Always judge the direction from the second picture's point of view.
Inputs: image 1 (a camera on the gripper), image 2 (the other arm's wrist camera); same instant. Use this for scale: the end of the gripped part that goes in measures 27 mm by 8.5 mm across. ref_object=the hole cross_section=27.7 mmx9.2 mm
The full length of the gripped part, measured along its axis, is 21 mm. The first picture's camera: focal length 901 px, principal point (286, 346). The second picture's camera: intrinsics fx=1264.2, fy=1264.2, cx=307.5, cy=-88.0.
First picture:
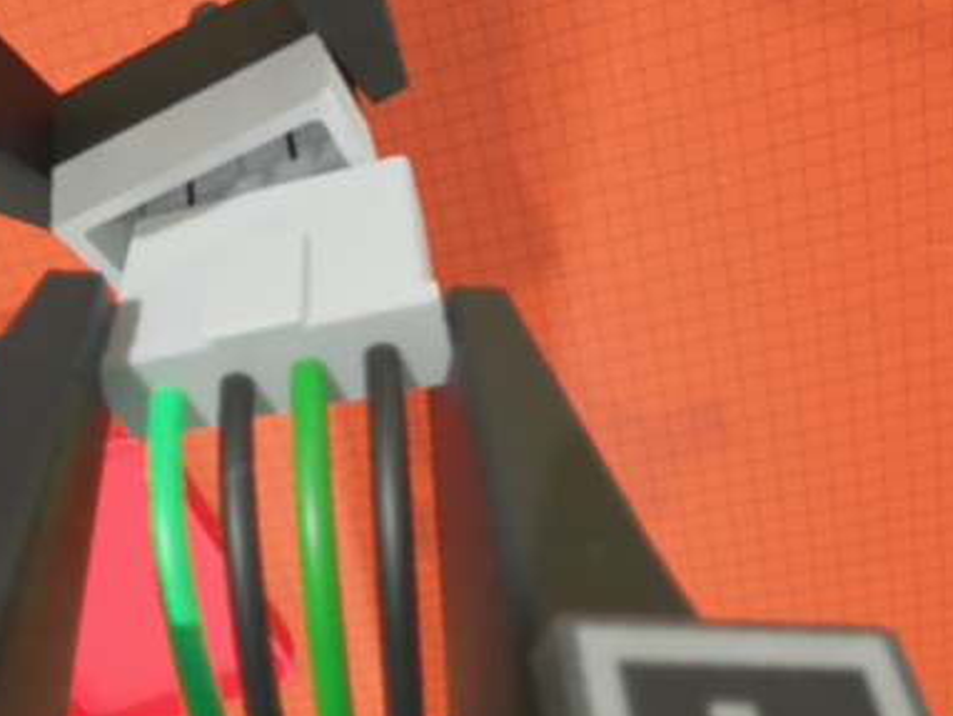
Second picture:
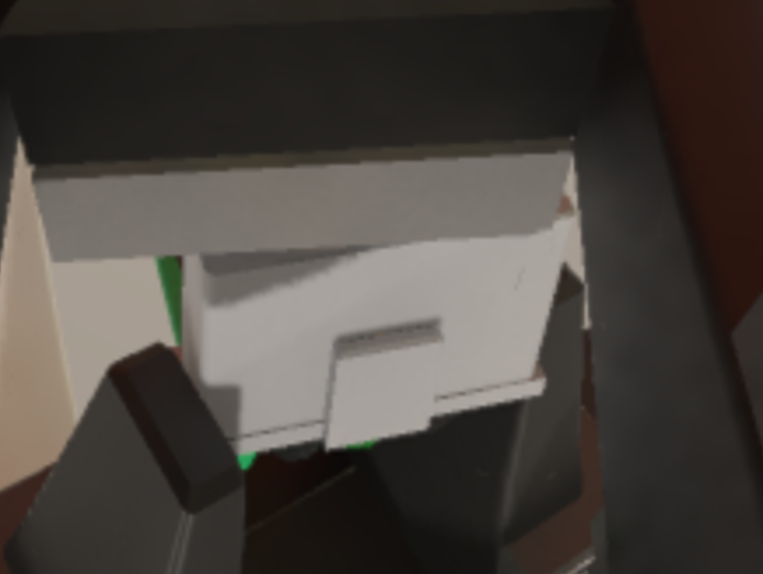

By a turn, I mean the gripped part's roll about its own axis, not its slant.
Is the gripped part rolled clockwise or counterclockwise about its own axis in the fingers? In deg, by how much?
19.0° clockwise
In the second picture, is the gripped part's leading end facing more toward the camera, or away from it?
toward
